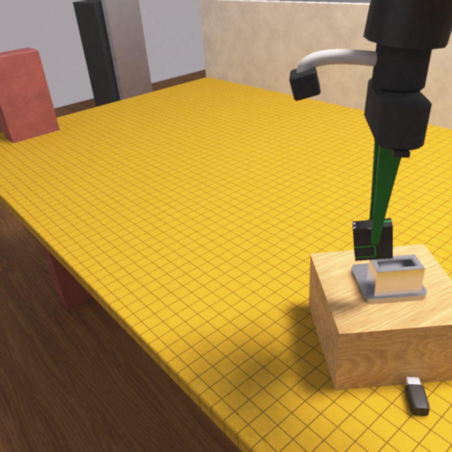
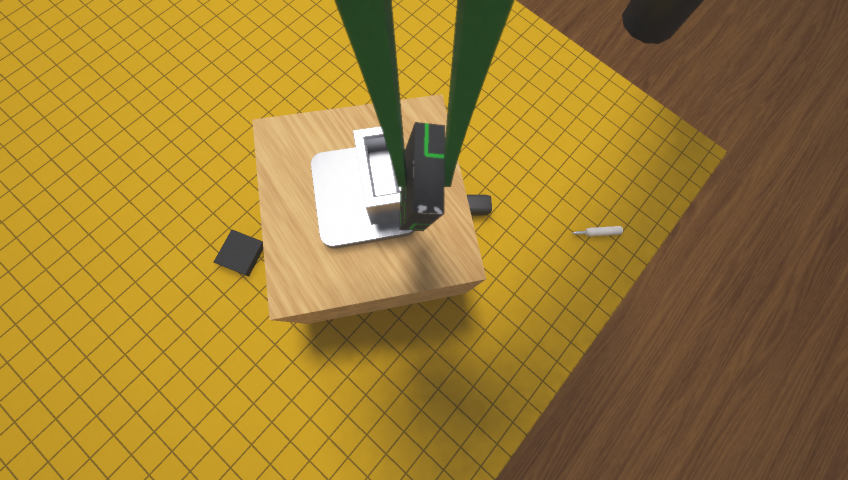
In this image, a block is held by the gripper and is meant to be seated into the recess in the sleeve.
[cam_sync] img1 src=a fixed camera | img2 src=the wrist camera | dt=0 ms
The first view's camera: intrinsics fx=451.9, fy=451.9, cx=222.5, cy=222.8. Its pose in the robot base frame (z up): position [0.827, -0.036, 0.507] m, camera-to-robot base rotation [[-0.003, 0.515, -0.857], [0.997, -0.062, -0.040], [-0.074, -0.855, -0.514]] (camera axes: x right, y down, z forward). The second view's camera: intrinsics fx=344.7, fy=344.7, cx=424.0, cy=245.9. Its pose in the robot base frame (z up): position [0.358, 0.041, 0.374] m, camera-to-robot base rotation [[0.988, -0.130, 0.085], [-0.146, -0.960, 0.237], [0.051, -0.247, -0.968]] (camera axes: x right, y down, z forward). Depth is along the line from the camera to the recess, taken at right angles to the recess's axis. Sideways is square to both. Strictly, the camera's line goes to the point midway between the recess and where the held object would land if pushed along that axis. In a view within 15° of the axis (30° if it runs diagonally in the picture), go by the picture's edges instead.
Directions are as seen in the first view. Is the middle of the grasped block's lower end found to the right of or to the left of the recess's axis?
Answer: left
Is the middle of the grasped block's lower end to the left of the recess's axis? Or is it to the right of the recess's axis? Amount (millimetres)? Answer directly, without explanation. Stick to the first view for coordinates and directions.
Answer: left, 28.5 mm
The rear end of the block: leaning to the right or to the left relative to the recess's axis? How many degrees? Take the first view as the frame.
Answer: left, 5°
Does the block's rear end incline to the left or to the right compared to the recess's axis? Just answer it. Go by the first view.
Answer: left
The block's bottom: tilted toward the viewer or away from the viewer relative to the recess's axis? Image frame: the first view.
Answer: away
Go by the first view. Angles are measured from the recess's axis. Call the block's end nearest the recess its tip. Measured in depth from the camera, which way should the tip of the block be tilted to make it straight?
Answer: Toward the camera
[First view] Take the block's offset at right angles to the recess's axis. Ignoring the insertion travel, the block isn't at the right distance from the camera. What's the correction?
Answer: Move it farther from the camera.
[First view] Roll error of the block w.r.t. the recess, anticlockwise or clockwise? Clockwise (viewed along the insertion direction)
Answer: clockwise
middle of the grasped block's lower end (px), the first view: (373, 255)
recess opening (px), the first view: (396, 262)
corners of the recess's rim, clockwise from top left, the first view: (377, 260), (411, 257), (416, 265), (381, 268)
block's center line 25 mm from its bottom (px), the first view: (372, 240)
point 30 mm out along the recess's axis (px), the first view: (399, 243)
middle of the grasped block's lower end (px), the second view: (412, 195)
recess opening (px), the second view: (381, 164)
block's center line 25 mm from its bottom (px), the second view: (419, 183)
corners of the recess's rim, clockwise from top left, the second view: (365, 138), (386, 135), (397, 191), (375, 194)
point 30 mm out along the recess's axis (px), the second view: (377, 141)
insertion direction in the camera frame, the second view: [-0.05, 0.25, 0.97]
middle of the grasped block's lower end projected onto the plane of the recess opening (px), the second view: (411, 210)
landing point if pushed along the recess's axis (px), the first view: (371, 272)
